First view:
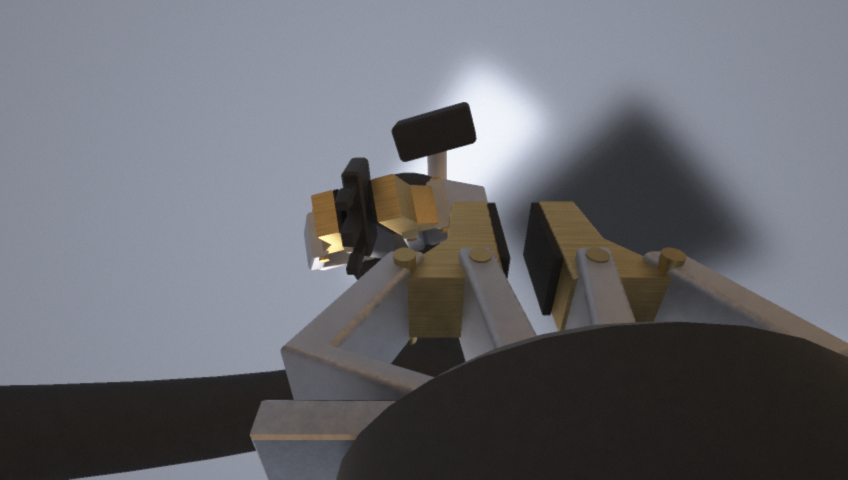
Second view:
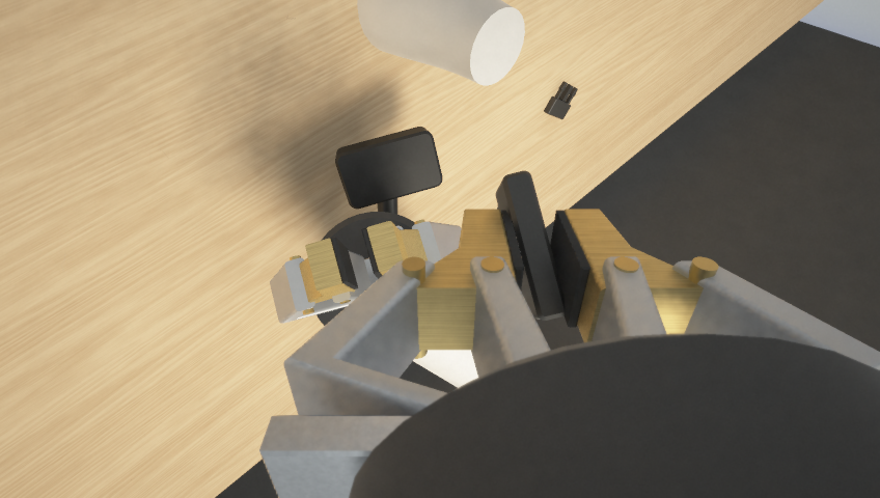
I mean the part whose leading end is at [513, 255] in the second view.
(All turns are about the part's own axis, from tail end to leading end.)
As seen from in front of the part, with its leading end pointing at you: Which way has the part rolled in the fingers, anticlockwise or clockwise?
clockwise
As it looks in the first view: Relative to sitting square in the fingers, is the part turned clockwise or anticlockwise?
clockwise
